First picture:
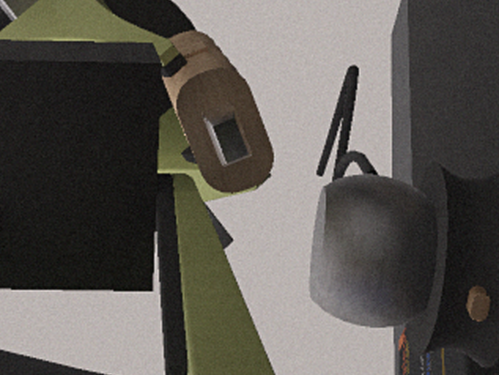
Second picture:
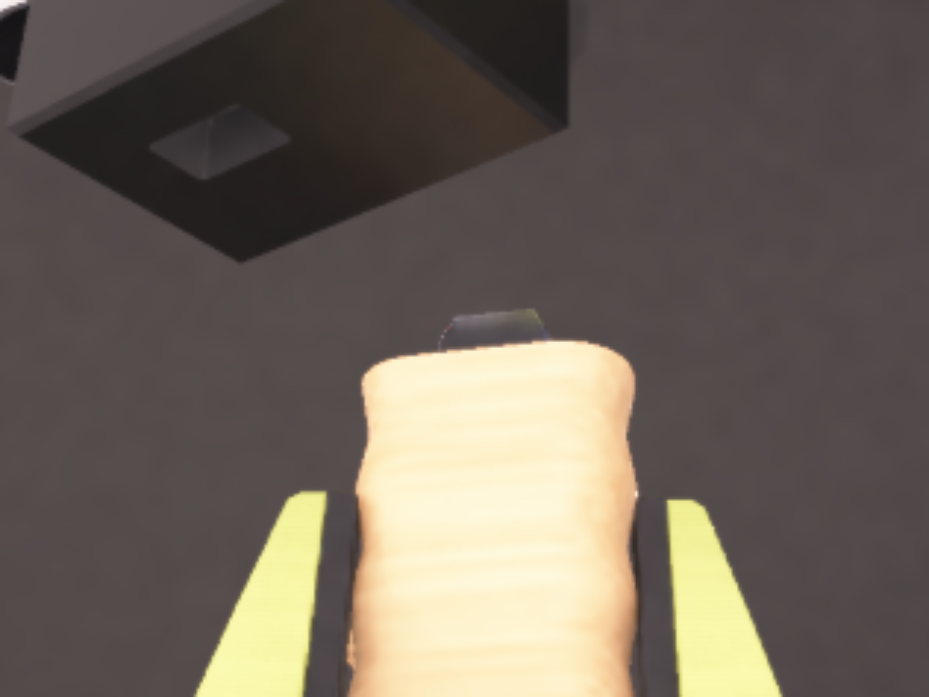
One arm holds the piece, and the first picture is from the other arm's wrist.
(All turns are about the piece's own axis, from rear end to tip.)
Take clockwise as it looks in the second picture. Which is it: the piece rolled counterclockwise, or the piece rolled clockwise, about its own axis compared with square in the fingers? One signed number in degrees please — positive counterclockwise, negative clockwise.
15
